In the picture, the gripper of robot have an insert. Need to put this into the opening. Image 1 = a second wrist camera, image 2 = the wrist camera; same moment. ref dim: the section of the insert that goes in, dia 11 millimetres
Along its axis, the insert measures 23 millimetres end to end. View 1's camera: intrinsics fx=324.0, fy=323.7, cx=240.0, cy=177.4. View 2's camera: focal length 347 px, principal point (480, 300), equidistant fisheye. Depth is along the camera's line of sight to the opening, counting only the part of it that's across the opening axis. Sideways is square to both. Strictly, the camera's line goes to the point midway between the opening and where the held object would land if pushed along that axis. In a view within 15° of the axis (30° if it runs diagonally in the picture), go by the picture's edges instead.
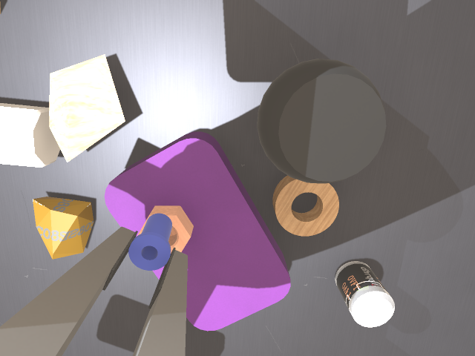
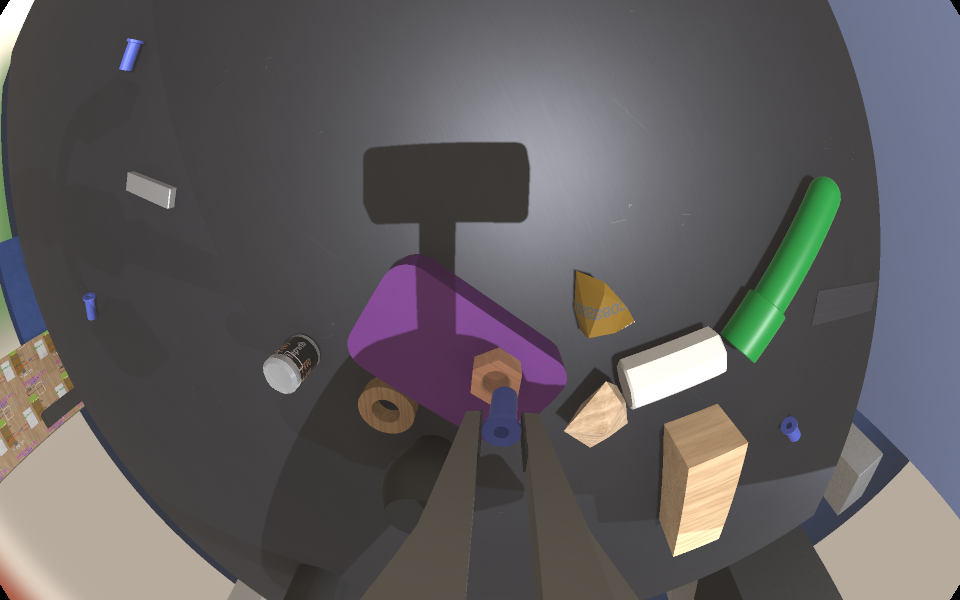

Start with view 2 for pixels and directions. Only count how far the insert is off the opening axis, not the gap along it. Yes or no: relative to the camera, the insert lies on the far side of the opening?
Yes

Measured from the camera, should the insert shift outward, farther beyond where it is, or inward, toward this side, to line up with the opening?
Inward

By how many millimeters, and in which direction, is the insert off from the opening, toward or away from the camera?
5.5 mm away from the camera

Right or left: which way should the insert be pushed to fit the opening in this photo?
It should be pushed to the left.

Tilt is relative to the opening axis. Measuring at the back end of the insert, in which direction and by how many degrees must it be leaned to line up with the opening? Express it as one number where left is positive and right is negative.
-4°
